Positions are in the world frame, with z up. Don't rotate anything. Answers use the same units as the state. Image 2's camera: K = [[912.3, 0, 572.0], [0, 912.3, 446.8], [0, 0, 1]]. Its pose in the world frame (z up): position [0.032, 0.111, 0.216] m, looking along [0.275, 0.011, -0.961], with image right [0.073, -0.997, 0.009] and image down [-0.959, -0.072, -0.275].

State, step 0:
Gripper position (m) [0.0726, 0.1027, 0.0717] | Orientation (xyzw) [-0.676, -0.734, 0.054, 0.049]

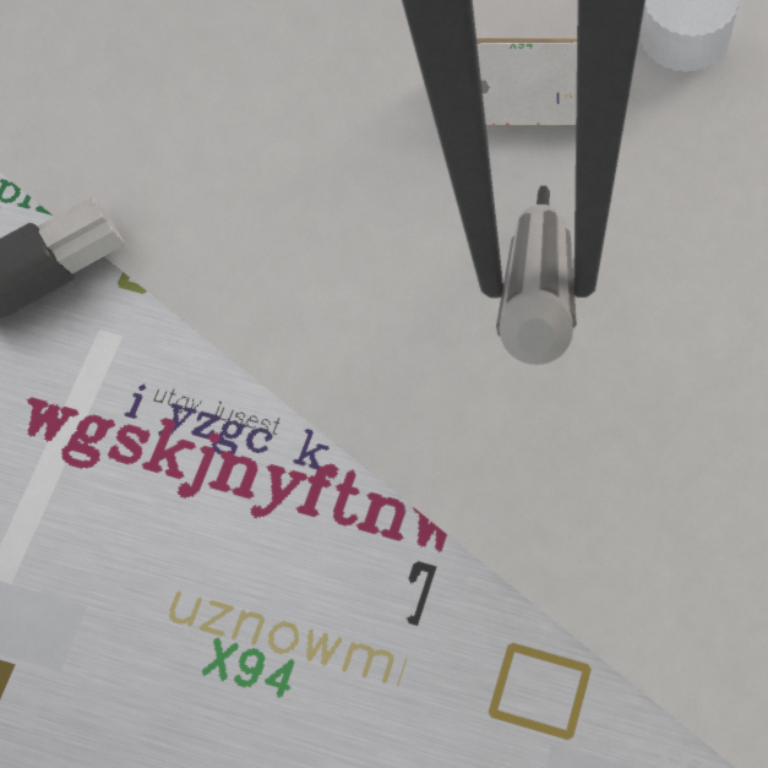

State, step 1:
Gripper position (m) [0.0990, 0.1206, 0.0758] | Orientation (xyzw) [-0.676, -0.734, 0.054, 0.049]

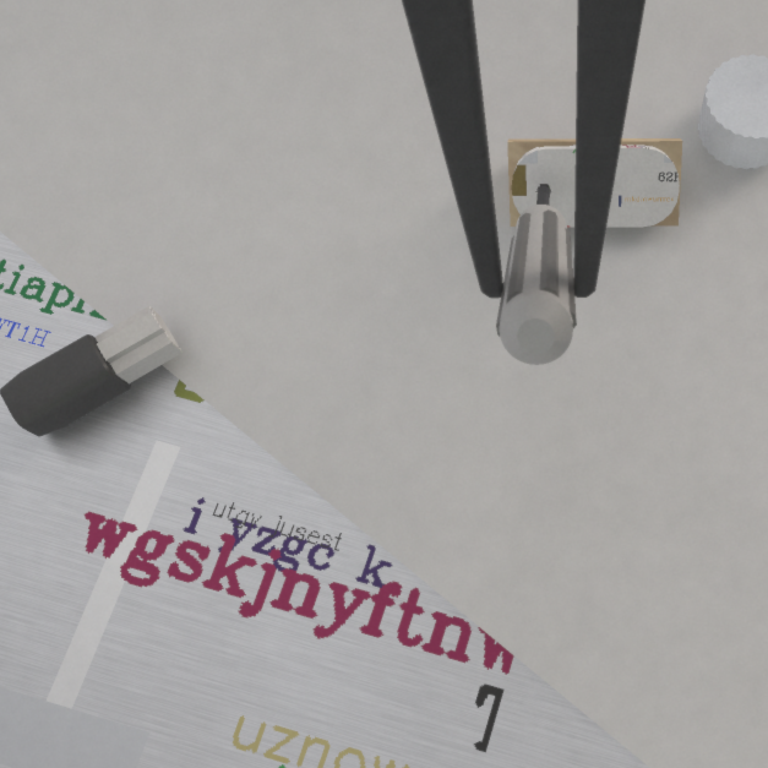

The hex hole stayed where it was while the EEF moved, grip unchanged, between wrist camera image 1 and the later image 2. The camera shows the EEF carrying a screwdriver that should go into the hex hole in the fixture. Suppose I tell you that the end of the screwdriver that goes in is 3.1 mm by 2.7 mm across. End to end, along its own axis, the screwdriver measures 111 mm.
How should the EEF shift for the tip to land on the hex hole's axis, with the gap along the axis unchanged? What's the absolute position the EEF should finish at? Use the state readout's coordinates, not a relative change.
[0.0989, 0.1205, 0.0757]

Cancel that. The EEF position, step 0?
[0.0726, 0.1027, 0.0717]

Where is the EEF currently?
[0.0990, 0.1206, 0.0758]
